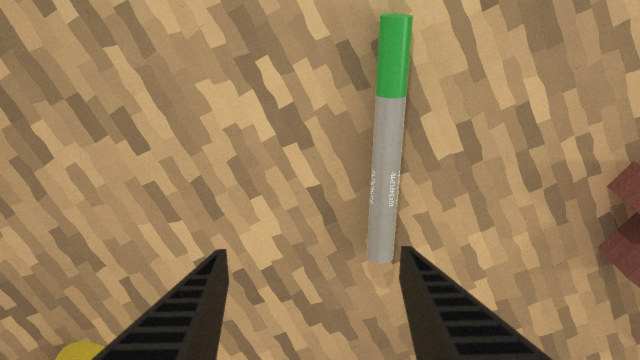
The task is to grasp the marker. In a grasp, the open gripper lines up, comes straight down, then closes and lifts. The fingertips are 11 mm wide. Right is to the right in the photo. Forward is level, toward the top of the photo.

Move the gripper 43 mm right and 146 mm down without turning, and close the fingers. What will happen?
It's held firmly, and lifts cleanly.

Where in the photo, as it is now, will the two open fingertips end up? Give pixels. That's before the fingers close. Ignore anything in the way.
(344, 114) and (434, 113)

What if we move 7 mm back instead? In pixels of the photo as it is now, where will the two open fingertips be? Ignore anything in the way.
(229, 287) and (398, 284)
